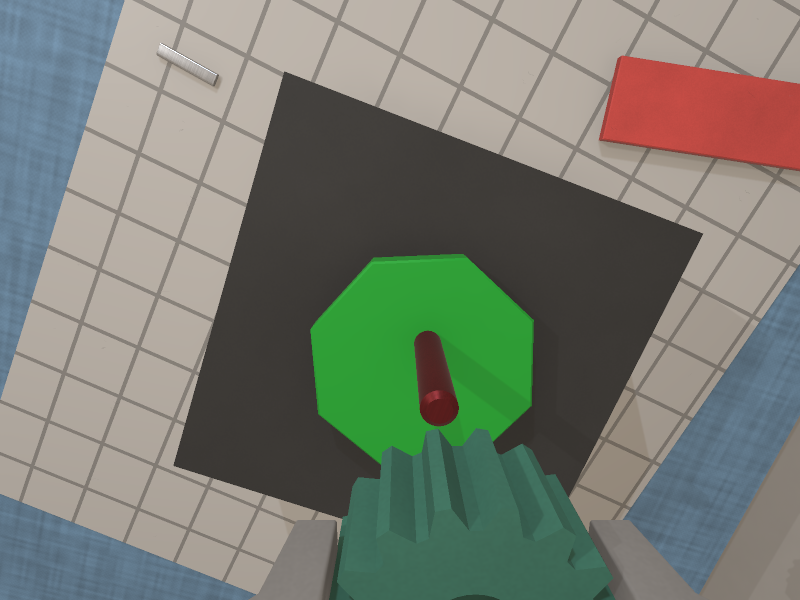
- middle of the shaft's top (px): (439,411)
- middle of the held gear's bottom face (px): (455,530)
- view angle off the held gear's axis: 41 degrees
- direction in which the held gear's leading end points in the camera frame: [0.00, -0.23, 0.97]
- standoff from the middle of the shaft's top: 43.4 mm
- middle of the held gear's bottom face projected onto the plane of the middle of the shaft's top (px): (437,415)
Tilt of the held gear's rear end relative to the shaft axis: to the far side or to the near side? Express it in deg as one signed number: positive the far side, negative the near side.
0
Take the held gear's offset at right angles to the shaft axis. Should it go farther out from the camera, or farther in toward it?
Farther in toward the camera, 1.2 mm.
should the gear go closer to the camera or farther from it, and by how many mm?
closer to the camera, 1.2 mm
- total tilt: 0 degrees
